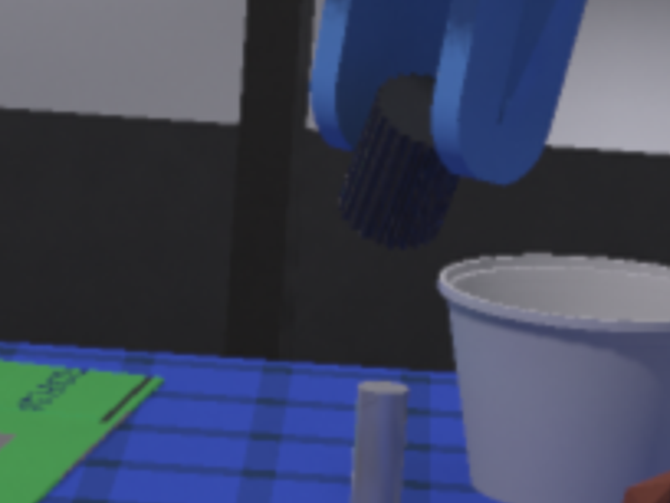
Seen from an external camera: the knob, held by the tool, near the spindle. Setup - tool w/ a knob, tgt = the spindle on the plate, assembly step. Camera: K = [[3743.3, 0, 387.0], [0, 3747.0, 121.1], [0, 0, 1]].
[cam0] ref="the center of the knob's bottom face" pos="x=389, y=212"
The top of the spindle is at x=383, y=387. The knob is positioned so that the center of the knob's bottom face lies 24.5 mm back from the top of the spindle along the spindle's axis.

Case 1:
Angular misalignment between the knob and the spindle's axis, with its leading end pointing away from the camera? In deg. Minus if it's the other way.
31

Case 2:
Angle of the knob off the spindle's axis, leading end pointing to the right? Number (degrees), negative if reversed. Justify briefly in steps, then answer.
Leading end at x=389, y=212
20 mm back along its center line: x=428, y=110
If it were straight, that would be at x=398, y=74
The difference has a component of 31.8 px to the right
At about 7.06 px/mm, that's 31.8 / 7.06 = 4.5 mm
Its back end leans asin(4.5 / 20) = 13° that way, so its leading end points to the left
Answer: -13

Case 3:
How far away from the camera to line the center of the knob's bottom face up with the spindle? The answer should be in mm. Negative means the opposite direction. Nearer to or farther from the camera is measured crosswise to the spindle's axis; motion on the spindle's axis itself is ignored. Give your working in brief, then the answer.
Leading end at x=389, y=212, spindle at x=383, y=387
Gap along the axis ≈ 24.5 mm
Pushed straight on, it lands at x=377, y=378
Its miss has a component of 8.4 px further from the camera
Scale that way ≈ 1.58 px/mm
Offset = 8.4 / 1.58 = 5.3 mm
Answer: -5.3
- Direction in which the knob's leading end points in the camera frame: [-0.27, 0.73, 0.63]
